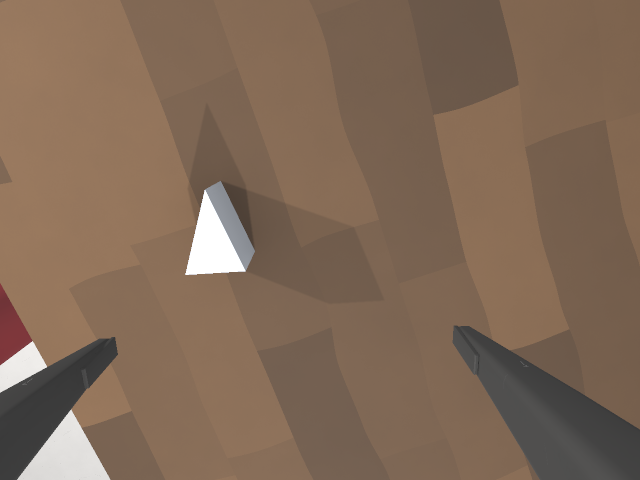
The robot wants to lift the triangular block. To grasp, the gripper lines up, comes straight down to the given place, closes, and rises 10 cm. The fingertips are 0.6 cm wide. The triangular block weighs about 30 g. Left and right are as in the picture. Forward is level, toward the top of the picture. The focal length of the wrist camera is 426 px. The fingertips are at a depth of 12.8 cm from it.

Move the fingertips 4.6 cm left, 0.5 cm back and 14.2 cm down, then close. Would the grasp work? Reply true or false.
true

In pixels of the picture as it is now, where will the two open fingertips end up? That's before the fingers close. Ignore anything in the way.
[144, 242] and [306, 236]

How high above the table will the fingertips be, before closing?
1.1 cm
